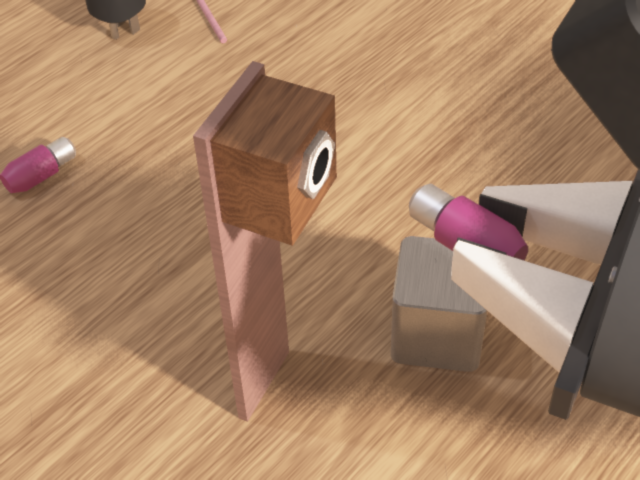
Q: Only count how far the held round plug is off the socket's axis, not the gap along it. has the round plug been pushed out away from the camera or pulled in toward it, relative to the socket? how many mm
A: pushed out away from the camera, 9.7 mm
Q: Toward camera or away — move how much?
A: 9.7 mm toward the camera.
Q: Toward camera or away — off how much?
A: 9.7 mm away from the camera.
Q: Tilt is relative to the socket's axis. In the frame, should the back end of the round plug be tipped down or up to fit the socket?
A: up
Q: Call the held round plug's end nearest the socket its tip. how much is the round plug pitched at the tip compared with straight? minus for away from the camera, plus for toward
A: -13°
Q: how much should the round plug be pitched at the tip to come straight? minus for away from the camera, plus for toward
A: +13°
